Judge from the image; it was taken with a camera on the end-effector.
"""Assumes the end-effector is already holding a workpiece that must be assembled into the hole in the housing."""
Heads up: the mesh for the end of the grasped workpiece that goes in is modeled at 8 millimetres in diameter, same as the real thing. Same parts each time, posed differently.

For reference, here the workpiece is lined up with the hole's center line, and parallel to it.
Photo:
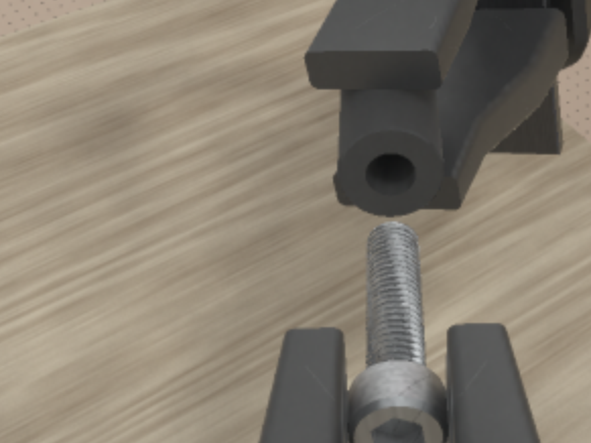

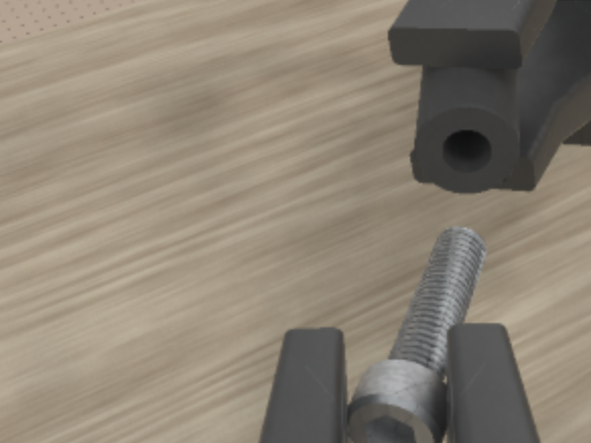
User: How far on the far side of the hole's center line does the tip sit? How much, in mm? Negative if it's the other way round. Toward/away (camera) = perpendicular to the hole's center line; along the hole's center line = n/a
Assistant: 2.0
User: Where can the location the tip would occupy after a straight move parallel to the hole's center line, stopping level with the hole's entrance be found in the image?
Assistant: (464, 161)
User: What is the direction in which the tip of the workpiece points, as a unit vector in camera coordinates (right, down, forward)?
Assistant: [0.27, -0.56, 0.78]

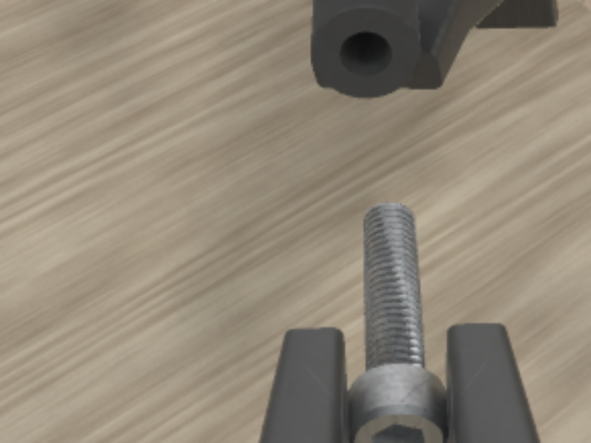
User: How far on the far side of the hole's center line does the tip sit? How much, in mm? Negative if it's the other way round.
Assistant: 12.0
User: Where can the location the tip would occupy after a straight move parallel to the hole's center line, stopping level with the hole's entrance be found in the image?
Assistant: (385, 115)
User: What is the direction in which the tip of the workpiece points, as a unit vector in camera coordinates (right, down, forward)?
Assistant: [-0.03, -0.68, 0.73]

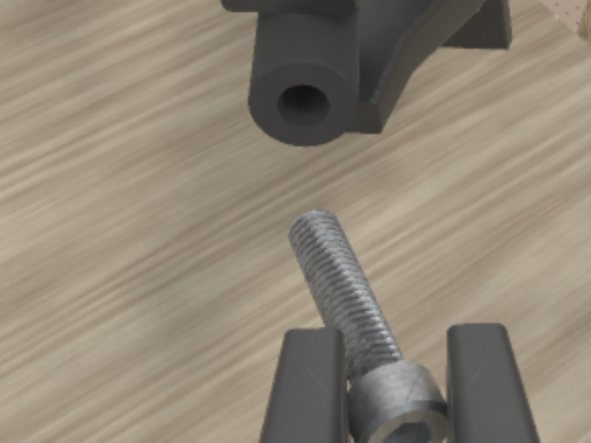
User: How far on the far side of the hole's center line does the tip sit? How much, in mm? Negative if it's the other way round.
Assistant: 4.6
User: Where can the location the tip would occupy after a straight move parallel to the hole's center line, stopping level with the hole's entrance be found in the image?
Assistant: (317, 129)
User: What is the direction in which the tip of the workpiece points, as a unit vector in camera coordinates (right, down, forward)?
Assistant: [-0.33, -0.64, 0.69]

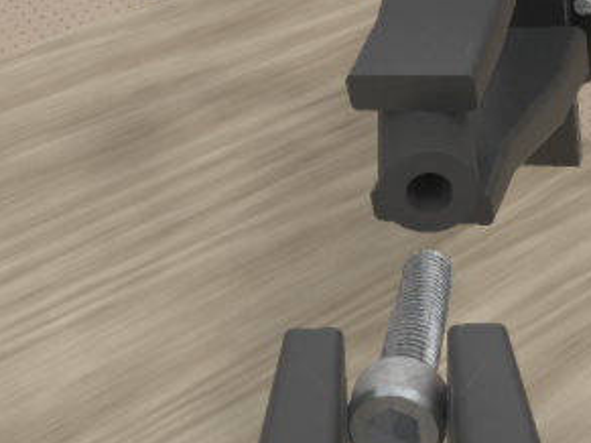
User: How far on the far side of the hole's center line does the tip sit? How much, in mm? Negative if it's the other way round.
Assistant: -2.8
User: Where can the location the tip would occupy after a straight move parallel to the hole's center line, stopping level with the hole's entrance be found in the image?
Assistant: (422, 179)
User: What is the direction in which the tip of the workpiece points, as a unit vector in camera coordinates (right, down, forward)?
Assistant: [0.14, -0.45, 0.88]

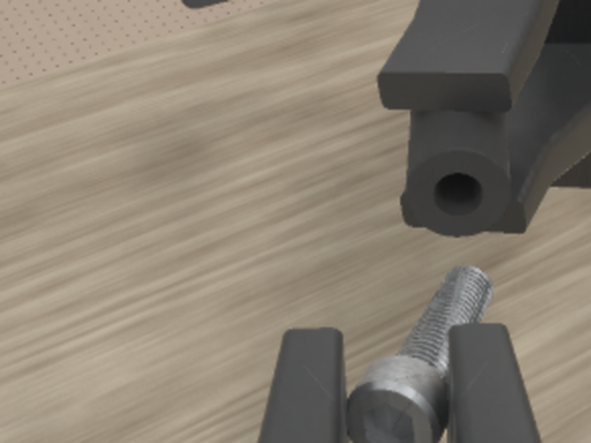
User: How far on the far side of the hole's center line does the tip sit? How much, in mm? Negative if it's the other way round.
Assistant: 4.0
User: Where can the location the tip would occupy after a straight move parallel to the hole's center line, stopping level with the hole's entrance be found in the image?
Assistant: (467, 214)
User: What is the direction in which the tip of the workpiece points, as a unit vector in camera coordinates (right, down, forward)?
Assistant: [0.31, -0.38, 0.87]

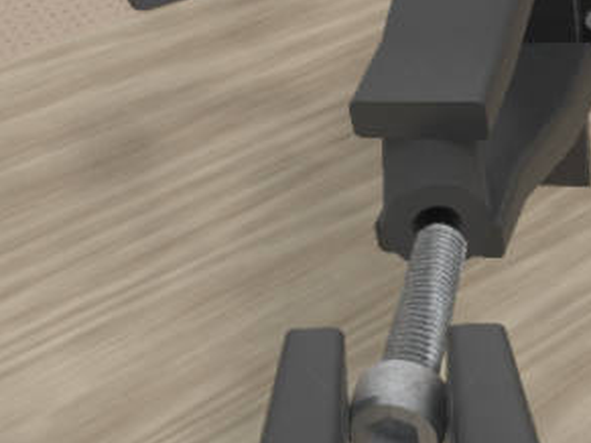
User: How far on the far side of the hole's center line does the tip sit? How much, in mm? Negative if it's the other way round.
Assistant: -5.7
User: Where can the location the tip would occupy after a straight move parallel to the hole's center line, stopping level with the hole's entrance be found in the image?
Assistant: (436, 197)
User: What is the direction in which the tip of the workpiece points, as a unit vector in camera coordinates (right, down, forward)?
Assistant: [0.18, -0.57, 0.80]

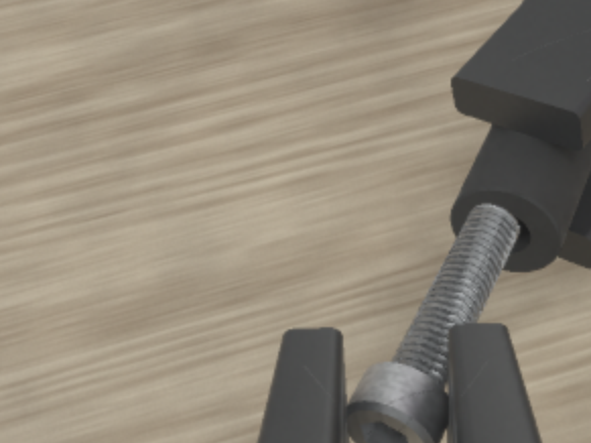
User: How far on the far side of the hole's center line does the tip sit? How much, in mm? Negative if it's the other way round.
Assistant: -5.4
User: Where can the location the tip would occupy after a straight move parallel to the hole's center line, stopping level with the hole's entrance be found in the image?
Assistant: (502, 204)
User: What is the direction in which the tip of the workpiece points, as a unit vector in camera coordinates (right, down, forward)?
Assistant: [0.39, -0.66, 0.64]
